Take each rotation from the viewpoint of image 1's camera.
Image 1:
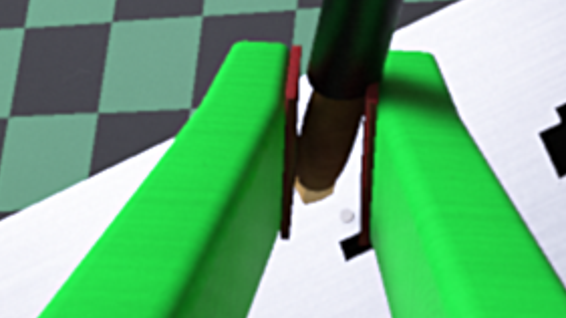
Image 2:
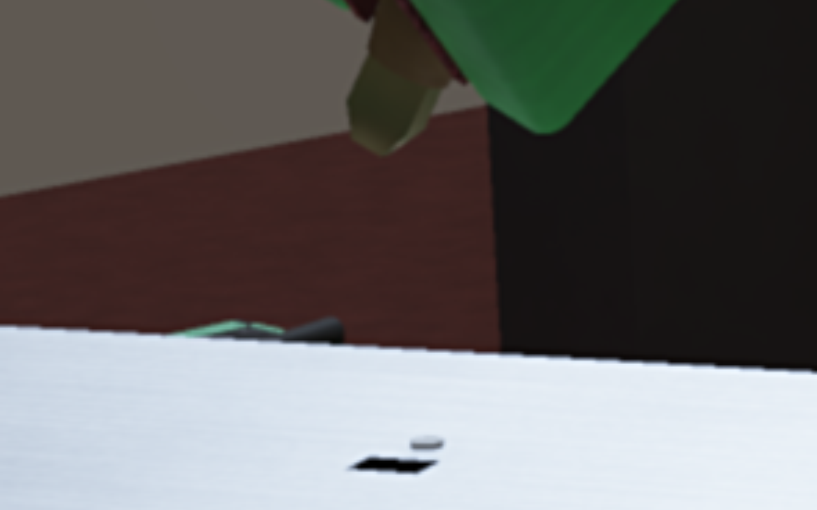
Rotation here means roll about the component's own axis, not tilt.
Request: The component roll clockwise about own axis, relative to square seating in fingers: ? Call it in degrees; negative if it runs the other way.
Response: -24
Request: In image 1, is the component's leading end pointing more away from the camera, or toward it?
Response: Away
